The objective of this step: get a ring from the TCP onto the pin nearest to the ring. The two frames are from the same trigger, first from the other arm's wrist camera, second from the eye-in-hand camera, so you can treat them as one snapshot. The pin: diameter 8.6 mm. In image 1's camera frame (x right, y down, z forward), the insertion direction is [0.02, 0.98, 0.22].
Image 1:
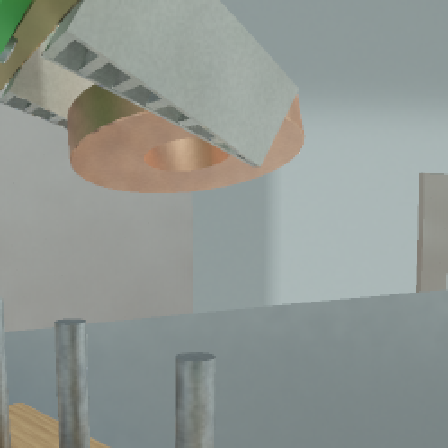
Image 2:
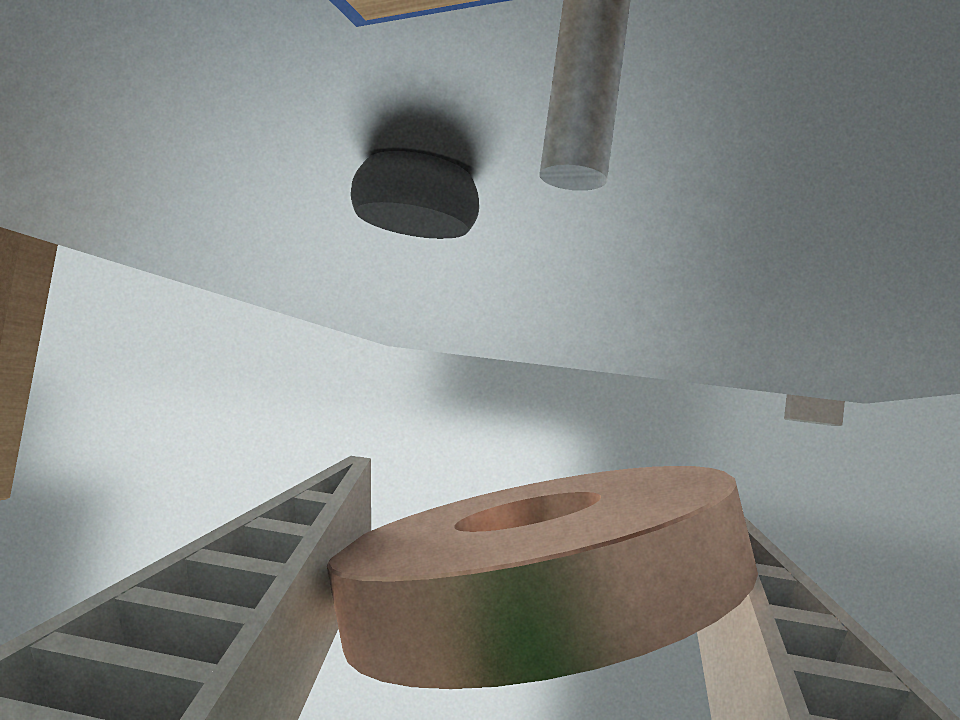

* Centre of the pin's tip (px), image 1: (195, 356)
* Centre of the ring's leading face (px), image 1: (188, 155)
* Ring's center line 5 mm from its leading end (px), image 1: (185, 132)
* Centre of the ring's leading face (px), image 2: (527, 510)
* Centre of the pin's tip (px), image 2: (572, 178)
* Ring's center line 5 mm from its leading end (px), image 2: (536, 551)
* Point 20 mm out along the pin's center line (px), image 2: (552, 332)
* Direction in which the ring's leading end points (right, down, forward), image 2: [-0.21, -0.97, 0.08]
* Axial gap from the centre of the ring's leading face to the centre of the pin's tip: 42.0 mm
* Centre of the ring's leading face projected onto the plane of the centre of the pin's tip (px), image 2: (572, 173)
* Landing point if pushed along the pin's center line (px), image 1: (188, 357)

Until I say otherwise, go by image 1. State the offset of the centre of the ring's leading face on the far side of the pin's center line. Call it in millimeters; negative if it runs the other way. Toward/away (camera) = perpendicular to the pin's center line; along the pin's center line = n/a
-0.7

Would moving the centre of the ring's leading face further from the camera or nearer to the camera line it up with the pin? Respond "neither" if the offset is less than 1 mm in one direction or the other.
neither

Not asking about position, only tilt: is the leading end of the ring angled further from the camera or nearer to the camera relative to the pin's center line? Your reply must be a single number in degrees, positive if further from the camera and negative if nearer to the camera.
-19.3

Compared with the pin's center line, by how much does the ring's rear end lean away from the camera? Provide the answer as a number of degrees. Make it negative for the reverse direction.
+19.3

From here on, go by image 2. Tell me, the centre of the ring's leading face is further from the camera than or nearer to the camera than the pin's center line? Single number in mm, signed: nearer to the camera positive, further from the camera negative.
+1.5

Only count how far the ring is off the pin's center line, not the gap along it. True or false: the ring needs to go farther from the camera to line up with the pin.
True

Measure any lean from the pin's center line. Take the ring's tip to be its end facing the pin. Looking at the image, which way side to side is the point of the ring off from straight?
Left

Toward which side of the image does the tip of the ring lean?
Left
